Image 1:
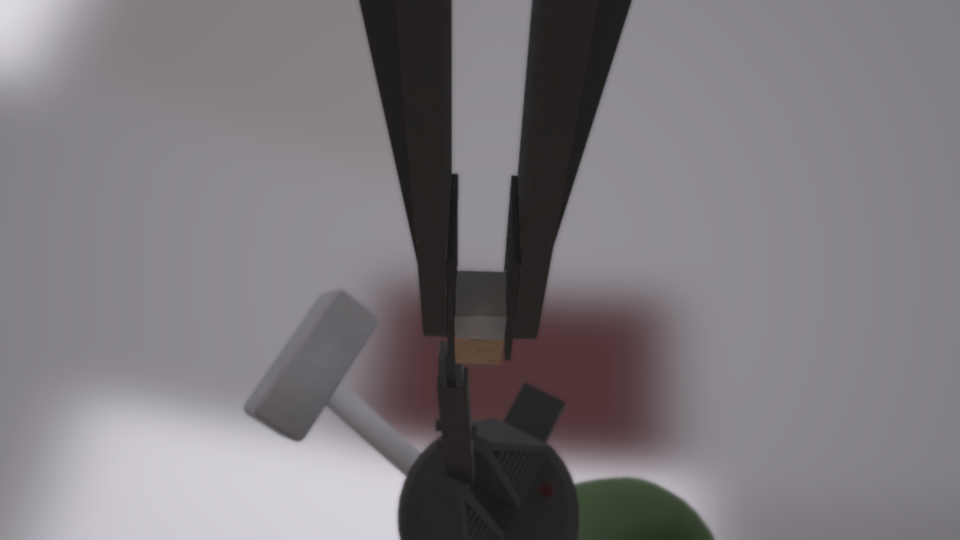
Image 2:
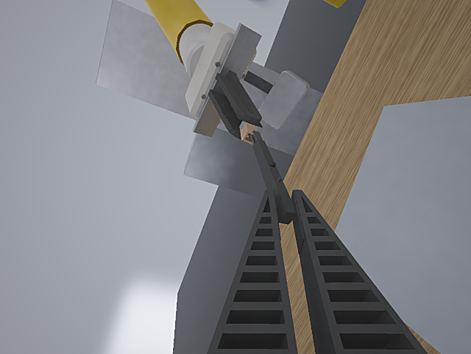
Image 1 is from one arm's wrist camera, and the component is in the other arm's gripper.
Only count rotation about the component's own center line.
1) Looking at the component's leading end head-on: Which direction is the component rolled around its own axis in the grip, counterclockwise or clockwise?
counterclockwise
